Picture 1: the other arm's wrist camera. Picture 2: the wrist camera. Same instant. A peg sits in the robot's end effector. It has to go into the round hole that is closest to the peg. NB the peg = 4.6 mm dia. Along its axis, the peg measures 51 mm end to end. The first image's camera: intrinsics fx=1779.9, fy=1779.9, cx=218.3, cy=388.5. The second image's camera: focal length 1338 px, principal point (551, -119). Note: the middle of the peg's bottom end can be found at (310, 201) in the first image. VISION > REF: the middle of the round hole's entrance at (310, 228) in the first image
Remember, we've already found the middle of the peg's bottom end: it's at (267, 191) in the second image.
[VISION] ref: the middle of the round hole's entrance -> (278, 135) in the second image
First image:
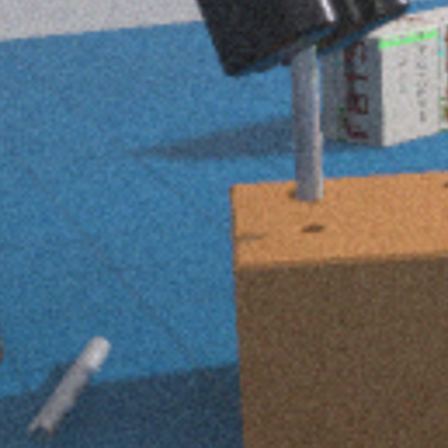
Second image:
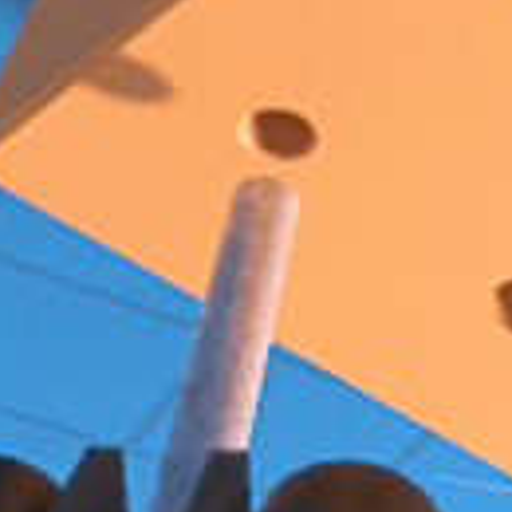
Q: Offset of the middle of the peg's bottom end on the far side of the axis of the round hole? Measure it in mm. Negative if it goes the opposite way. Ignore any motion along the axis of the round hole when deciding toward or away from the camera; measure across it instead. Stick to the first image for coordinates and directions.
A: -0.1
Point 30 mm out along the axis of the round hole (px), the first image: (301, 54)
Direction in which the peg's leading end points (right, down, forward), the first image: [0.06, 0.94, 0.32]
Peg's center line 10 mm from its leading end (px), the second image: (236, 318)
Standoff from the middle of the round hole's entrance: 4.8 mm
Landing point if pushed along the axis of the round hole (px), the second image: (280, 137)
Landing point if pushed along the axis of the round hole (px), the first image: (311, 228)
